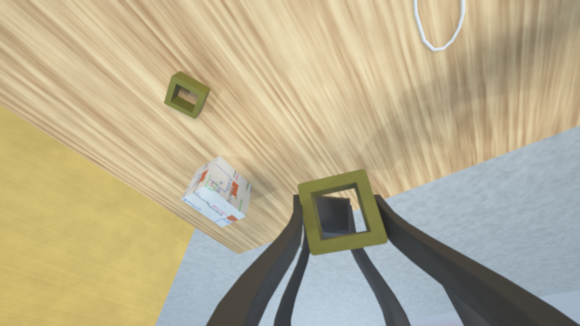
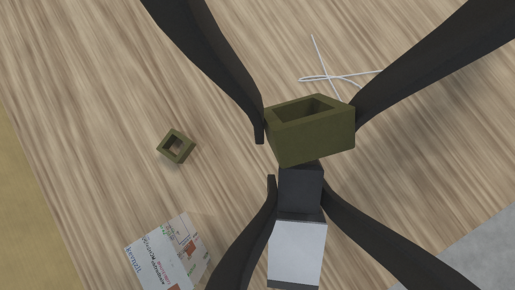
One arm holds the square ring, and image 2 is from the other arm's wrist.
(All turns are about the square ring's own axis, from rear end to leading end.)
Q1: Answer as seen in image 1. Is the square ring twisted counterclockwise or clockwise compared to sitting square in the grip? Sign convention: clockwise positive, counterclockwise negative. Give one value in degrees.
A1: -11
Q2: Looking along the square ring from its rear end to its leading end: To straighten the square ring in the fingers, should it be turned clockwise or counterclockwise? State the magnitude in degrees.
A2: 11° clockwise
